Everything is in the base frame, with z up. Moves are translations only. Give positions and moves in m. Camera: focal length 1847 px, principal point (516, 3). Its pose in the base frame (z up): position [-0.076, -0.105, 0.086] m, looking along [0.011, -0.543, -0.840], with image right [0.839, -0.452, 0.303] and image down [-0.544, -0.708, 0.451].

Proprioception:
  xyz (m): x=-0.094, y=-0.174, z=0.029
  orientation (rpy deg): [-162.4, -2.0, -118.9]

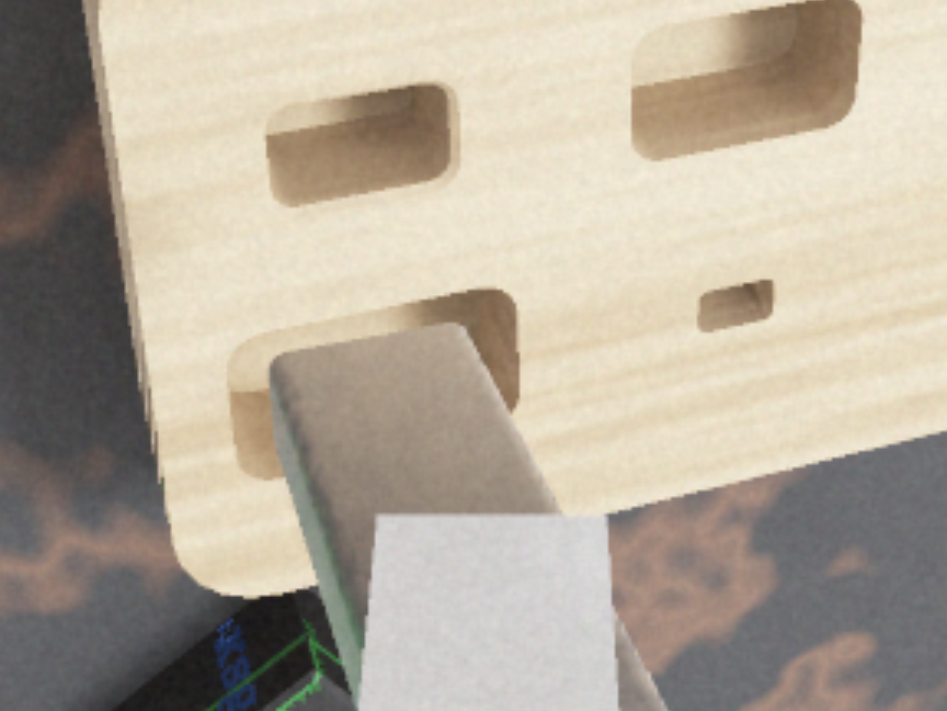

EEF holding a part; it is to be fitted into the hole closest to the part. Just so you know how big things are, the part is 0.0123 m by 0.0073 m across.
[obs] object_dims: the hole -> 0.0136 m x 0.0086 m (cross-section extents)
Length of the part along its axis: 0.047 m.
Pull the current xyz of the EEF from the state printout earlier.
x=-0.094, y=-0.174, z=0.029
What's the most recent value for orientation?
[-162.4, -2.0, -118.9]
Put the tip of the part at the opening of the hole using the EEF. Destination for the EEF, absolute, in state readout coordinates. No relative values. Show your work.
Now at x=-0.094, y=-0.174, z=0.029
Move by x=0.005, y=-0.002, z=-0.025
x: -0.094 + 0.005 = -0.089
y: -0.174 - 0.002 = -0.176
z: 0.029 - 0.025 = 0.004
Answer: x=-0.089, y=-0.176, z=0.004
